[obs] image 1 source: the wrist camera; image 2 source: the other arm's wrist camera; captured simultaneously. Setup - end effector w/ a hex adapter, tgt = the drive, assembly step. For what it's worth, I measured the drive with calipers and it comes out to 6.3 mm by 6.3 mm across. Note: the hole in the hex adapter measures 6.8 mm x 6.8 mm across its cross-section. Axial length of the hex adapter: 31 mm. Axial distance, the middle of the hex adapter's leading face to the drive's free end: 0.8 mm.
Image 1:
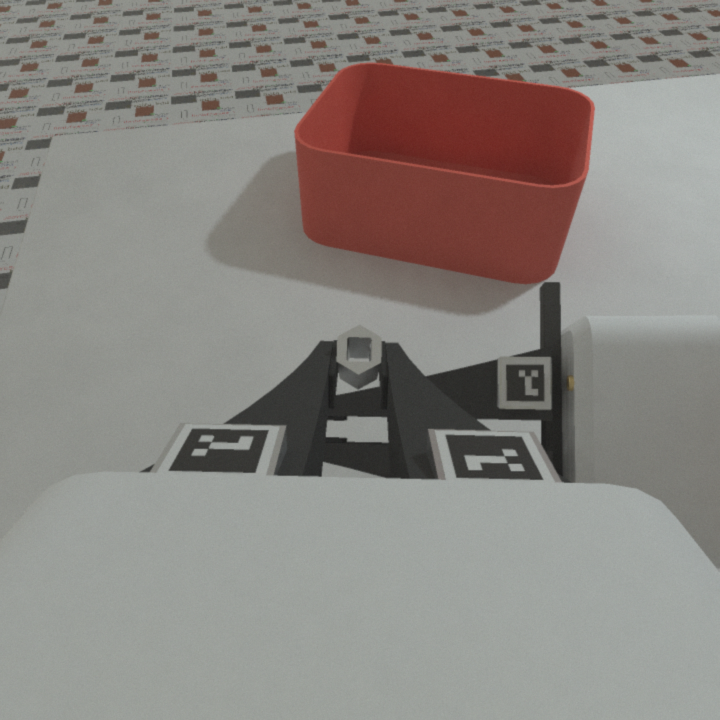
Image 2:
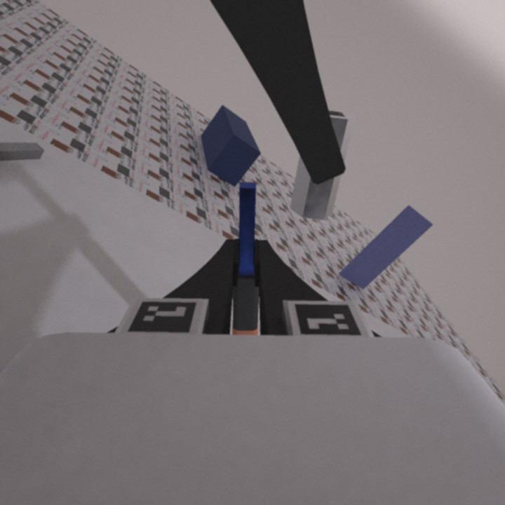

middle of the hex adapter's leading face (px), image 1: [358, 368]
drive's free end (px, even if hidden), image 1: [280, 431]
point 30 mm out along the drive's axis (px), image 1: [266, 435]
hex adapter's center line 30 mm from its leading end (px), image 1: [359, 350]
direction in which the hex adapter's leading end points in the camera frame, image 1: [-0.01, 0.18, 0.98]
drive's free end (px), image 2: [247, 185]
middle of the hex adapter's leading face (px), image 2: [310, 211]
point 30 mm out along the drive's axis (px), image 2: [249, 101]
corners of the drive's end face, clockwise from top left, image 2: [239, 181], [256, 182], [256, 188], [239, 188]
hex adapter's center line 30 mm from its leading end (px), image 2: [331, 117]
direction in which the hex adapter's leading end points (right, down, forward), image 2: [-0.12, 0.86, 0.50]
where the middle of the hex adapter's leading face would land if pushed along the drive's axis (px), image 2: [310, 213]
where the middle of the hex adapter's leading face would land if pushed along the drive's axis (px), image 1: [358, 368]

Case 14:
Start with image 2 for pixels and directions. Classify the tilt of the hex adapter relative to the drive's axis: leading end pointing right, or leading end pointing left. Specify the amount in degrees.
left, 5.7 degrees

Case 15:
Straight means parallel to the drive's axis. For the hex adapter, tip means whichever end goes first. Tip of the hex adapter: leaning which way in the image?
Left

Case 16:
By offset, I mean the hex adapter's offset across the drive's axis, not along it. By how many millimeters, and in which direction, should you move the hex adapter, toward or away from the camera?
23.1 mm away from the camera

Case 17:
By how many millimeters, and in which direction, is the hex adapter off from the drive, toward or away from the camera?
23.1 mm toward the camera
